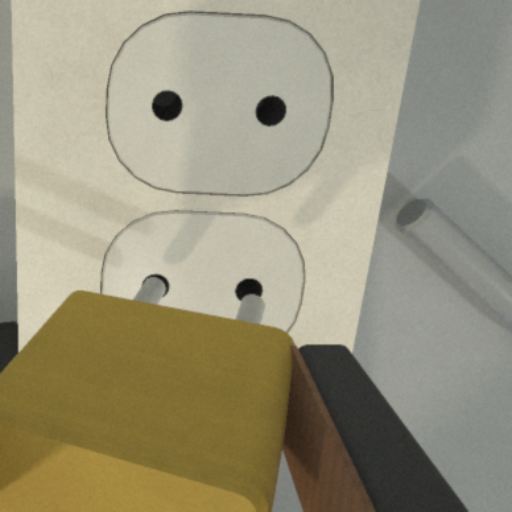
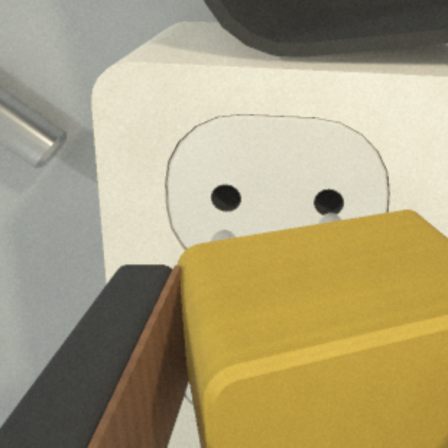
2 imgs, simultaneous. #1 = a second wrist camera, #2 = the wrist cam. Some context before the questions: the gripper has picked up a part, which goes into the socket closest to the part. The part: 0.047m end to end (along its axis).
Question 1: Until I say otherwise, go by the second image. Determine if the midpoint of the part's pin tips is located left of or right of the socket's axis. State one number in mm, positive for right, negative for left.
+1.2

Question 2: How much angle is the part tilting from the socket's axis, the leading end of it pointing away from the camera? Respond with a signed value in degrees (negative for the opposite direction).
+10

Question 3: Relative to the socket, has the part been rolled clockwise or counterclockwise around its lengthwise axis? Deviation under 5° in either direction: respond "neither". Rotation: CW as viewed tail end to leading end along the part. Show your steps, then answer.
Across its leading end, its midline runs from [210, 242] to [339, 221]
Matched to the socket, that would run from [210, 239] to [339, 224]
So it's rolled about 3° counterclockwise
Final answer: neither

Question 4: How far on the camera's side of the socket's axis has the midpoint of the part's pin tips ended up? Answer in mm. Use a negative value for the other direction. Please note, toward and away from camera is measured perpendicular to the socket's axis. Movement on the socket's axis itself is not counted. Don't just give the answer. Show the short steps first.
The second image: leading end at [277, 231], socket at [277, 200]
The first image: leading end at [203, 294], socket at [202, 288]
Let g be the gap along the axis, d the offset away from the second image's camera, and s the offset to the right in the second image
s ≈ 1.2 mm
In the second image it looks 5.3 mm out along the axis: 0.46 g + 0.89 d - 0.01 s = 5.3
In the first image it looks 1.1 mm out along the axis: 0.47 g - 0.79 d - 0.39 s = 1.1
Solving: g = 7.2 mm, d = 2.3 mm
Final answer: -2.3

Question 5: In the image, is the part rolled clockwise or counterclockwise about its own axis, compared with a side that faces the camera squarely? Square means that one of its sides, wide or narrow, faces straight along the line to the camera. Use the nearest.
Clockwise

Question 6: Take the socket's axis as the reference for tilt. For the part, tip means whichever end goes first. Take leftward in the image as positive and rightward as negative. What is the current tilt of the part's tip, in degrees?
18°
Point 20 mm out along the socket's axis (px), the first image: [214, 343]
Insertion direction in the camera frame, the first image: [0.00, -0.31, 0.95]
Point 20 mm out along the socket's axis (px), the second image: [263, 260]
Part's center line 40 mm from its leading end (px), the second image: [361, 371]
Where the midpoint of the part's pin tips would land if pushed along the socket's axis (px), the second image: [281, 212]
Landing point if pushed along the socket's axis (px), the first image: [199, 277]
